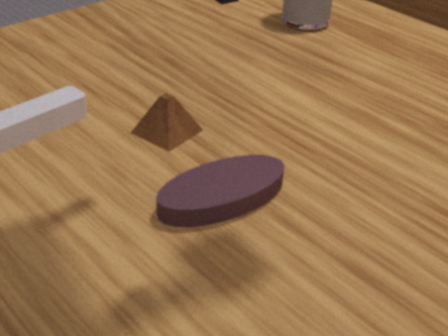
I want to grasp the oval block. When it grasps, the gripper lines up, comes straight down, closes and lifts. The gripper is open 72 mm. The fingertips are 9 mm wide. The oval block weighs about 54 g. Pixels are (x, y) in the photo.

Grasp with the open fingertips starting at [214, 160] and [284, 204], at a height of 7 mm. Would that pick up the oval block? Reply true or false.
true
